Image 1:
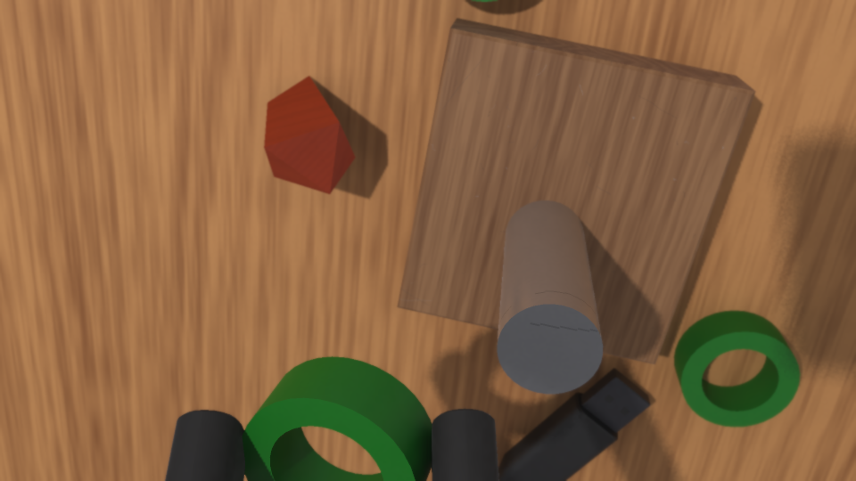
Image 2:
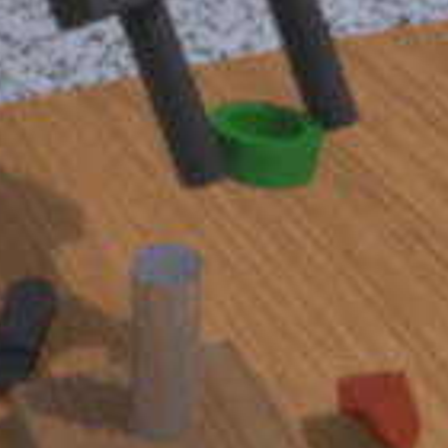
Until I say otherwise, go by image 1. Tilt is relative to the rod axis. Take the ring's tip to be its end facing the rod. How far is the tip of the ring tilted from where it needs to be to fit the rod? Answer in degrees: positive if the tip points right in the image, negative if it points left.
+8°
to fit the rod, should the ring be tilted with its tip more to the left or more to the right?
left
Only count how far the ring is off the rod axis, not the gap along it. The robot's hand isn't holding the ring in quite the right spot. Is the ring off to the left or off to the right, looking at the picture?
It's off to the left.
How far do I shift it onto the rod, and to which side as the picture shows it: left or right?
28.3 mm to the right
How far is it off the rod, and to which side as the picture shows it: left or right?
28.3 mm to the left
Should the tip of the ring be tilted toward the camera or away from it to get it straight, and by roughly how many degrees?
Away from the camera, 3°
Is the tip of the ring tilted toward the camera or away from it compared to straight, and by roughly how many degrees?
Toward the camera, 3°
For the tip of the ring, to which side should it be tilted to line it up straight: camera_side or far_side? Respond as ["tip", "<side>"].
["tip", "far_side"]
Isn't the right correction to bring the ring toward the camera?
Yes
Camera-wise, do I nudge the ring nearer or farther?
nearer
